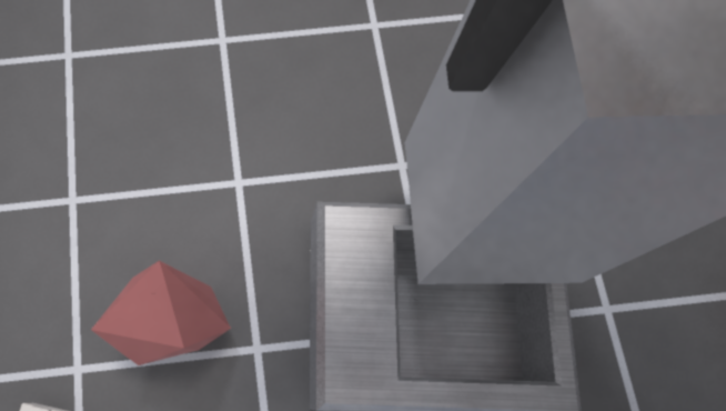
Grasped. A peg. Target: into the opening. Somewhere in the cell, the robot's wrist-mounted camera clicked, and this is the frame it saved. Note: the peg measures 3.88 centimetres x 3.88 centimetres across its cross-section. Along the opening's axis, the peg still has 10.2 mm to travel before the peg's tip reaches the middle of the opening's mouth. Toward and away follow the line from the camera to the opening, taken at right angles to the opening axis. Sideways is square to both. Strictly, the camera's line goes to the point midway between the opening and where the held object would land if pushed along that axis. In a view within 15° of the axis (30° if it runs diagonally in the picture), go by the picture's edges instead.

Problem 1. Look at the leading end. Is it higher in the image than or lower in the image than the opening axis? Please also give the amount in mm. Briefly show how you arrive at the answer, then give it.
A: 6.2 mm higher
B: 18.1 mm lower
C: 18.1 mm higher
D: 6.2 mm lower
Leading end at (488, 209), opening at (474, 302)
Gap along the axis ≈ 10.2 mm
Pushed straight in, it lands at (472, 222)
Its miss has a component of 69.8 px toward the top of the picture
Scale that way ≈ 3.85 px/mm
Offset = 69.8 / 3.85 = 18.1 mm
Answer: C
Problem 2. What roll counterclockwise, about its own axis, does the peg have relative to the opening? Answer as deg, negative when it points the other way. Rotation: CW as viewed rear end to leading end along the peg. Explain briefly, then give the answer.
Across its leading end, its midline runs from (479, 141) to (499, 283)
Matched to the opening, that would run from (481, 141) to (496, 283)
So it's rolled about 2° counterclockwise
Answer: 2
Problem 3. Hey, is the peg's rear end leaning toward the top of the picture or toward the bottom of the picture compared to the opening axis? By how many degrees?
Up, 4°
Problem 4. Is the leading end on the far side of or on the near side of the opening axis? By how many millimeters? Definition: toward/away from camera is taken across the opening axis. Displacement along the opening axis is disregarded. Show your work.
Leading end at (488, 209), opening at (474, 302)
Gap along the axis ≈ 10.2 mm
Pushed straight in, it lands at (472, 222)
Its miss has a component of 45.1 px to the far side
Scale that way ≈ 3.56 px/mm
Offset = 45.1 / 3.56 = 12.7 mm
Answer: Far side, 12.7 mm
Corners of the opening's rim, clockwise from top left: (396, 228), (542, 232), (557, 382), (401, 376)
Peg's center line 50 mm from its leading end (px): (613, 83)
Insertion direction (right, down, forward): [0.00, 0.24, 0.97]
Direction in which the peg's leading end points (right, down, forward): [0.04, 0.29, 0.96]
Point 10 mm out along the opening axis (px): (491, 295)
